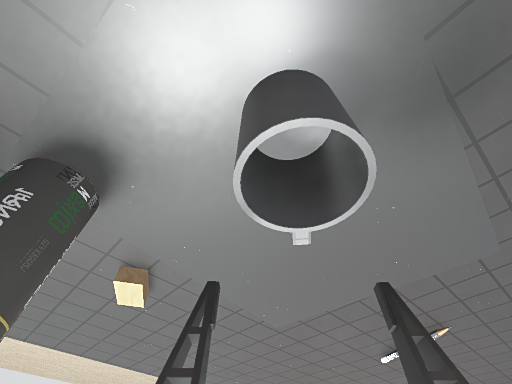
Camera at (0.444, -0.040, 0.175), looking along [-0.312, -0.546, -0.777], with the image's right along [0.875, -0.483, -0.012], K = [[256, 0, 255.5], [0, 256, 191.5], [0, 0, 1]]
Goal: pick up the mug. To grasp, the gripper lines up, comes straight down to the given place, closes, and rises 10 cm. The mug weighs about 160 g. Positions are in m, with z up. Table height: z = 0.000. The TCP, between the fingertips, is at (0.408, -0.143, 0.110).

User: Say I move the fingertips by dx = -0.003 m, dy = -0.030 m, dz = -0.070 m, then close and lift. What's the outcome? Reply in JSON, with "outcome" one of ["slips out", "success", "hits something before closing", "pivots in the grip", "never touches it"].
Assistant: {"outcome": "success"}

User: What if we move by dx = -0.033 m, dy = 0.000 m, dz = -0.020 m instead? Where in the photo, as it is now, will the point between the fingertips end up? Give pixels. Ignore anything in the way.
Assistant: (238, 267)

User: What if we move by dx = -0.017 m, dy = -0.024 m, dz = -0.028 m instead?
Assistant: (281, 269)

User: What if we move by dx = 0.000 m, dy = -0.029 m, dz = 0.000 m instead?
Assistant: (318, 311)

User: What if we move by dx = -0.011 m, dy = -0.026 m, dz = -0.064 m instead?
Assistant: (286, 225)

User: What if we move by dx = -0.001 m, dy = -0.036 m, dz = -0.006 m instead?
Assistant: (319, 306)

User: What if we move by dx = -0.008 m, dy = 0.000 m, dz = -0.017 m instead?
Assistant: (278, 259)
